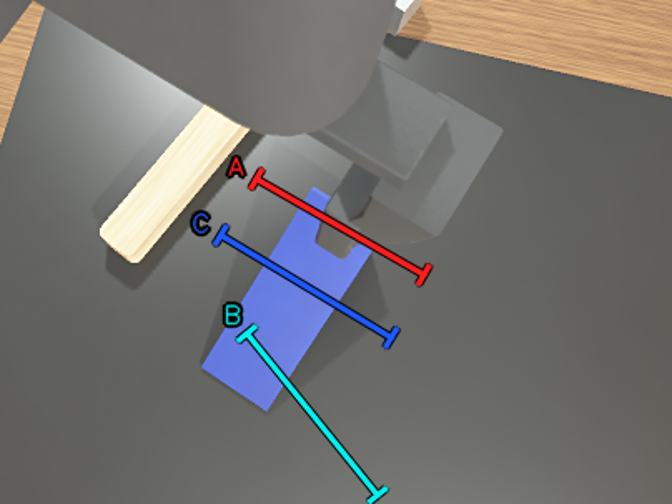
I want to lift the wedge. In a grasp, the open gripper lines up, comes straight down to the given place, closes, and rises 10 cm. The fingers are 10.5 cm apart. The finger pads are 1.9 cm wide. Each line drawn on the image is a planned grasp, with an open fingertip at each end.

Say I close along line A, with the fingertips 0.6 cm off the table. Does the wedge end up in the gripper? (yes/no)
yes
